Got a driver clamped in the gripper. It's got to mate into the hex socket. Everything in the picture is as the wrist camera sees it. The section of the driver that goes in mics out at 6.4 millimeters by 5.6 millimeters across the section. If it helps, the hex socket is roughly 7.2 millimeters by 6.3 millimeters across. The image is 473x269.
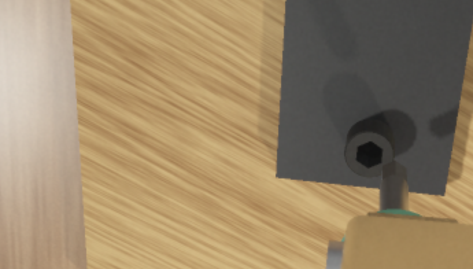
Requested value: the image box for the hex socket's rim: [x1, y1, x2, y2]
[356, 141, 382, 167]
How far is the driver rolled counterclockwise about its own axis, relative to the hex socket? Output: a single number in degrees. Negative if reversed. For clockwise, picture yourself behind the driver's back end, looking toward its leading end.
1
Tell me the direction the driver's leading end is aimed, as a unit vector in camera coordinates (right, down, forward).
[-0.01, -0.42, 0.91]
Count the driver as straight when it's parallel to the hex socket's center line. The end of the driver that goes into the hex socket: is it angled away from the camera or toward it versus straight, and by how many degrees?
Away from the camera, 2°
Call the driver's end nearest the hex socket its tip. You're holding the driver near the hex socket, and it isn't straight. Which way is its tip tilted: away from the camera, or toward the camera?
away
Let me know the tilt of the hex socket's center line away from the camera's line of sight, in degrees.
22
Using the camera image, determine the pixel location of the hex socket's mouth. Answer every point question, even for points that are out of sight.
(369, 154)
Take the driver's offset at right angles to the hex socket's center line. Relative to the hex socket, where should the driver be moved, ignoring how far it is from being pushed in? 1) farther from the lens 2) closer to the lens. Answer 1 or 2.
2
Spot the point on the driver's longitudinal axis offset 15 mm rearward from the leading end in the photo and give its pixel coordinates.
(394, 197)
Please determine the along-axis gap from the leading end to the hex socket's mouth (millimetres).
8.4
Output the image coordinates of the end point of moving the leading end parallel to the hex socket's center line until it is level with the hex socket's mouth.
(394, 159)
